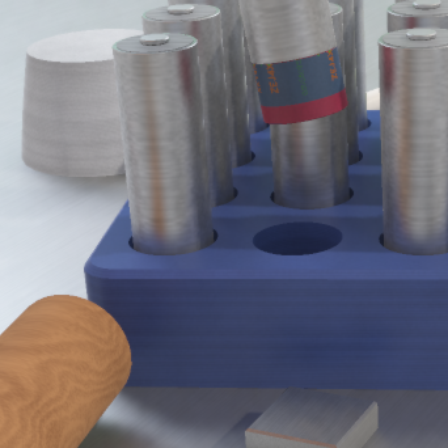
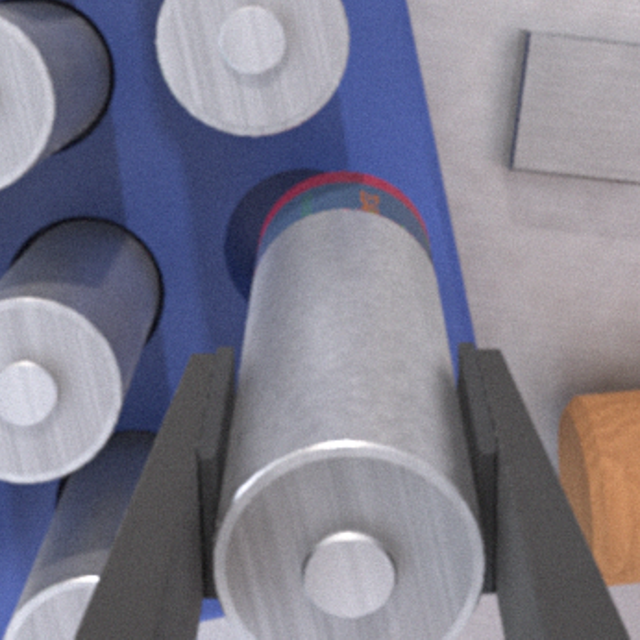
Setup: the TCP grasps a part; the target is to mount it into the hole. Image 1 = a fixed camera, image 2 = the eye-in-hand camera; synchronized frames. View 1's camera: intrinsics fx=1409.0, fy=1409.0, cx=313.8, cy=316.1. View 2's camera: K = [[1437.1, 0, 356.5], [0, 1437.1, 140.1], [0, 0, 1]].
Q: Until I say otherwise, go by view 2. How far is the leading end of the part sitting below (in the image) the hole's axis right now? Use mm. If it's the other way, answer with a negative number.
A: -6
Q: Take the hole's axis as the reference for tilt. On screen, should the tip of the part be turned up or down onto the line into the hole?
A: down
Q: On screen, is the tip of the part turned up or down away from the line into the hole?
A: up
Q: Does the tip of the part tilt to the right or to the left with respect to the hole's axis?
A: right
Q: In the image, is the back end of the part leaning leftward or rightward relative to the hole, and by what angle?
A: Leftward, 3°
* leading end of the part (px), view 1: (306, 113)
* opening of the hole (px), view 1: (297, 238)
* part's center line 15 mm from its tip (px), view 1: (294, 53)
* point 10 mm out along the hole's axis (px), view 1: (295, 201)
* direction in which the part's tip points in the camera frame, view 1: [0.19, 0.93, 0.32]
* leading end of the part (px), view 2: (344, 252)
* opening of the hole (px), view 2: (303, 247)
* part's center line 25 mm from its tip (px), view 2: (345, 333)
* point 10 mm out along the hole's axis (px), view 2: (305, 259)
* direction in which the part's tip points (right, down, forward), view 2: [-0.01, -0.27, 0.96]
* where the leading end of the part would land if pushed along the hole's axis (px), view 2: (331, 210)
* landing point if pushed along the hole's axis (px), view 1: (312, 245)
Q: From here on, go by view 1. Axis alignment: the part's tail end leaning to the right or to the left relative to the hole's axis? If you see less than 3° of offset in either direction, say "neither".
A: left
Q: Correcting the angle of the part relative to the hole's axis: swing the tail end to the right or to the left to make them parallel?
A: right
